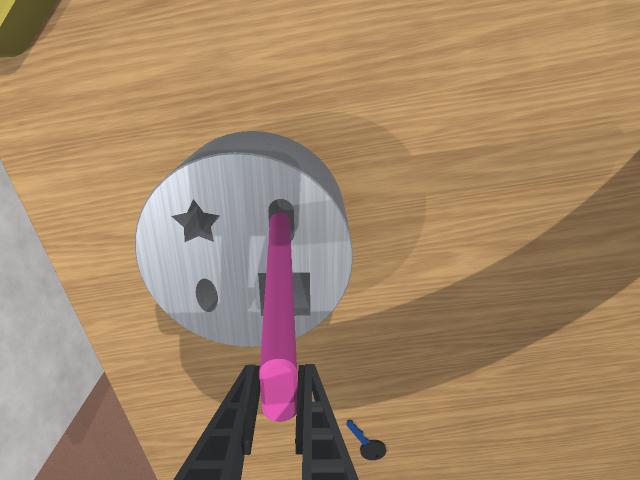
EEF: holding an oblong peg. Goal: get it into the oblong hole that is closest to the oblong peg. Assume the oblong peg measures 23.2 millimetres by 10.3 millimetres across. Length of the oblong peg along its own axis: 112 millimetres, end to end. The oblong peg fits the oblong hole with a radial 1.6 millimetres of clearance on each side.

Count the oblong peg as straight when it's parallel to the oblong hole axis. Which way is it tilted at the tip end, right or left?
left
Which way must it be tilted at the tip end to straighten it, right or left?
right
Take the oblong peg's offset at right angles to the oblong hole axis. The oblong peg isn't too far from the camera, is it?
Yes, it is.
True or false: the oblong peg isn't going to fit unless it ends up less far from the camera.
True
